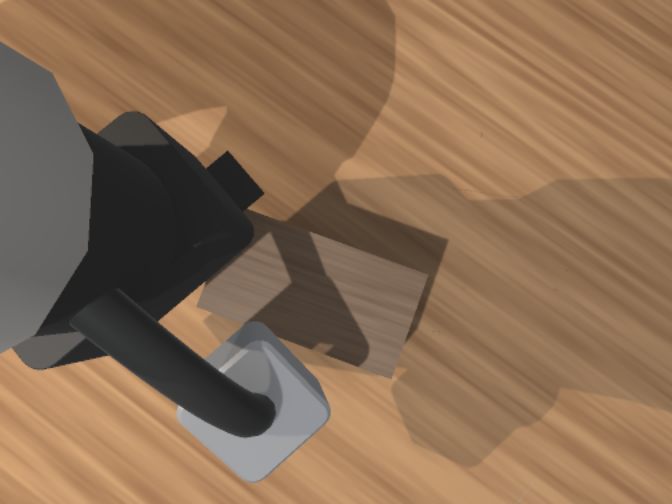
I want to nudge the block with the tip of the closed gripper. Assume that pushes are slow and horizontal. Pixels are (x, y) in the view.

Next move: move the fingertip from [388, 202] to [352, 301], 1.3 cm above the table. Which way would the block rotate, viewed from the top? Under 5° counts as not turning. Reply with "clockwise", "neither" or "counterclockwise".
clockwise
